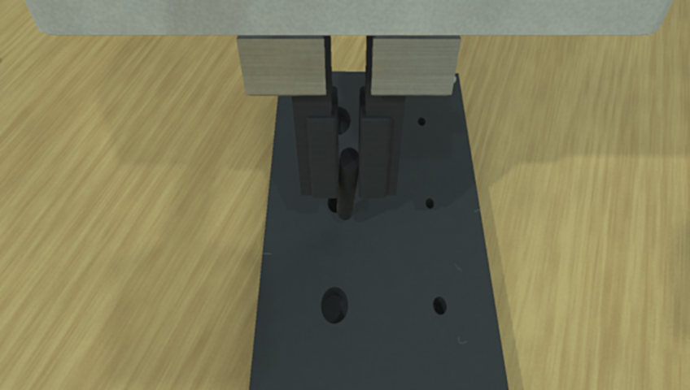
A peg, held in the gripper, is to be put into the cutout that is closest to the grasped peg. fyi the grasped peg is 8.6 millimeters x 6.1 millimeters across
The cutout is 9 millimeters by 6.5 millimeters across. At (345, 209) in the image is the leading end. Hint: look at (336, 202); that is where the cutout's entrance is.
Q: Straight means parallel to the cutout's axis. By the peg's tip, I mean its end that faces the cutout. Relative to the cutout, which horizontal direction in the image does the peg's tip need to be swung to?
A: Right
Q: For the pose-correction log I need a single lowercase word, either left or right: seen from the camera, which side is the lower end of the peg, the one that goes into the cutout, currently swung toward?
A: left
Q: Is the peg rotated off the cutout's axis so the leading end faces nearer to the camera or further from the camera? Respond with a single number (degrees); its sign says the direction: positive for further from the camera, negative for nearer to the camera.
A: -0.5
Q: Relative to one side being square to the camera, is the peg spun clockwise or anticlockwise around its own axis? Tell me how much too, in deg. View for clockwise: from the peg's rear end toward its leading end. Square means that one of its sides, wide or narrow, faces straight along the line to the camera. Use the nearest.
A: anticlockwise, 4.0 degrees
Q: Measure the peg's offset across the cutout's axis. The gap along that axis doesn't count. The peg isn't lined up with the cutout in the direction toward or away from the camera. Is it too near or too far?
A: Too near
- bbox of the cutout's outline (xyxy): [327, 192, 344, 212]
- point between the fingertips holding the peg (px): (348, 180)
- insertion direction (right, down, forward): [-0.02, 0.51, 0.86]
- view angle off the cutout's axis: 29.9 degrees
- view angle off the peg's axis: 29.6 degrees
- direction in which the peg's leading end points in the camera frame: [-0.05, 0.51, 0.86]
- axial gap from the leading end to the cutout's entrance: 6.9 mm
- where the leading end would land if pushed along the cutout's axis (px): (345, 218)
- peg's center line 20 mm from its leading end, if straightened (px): (346, 179)
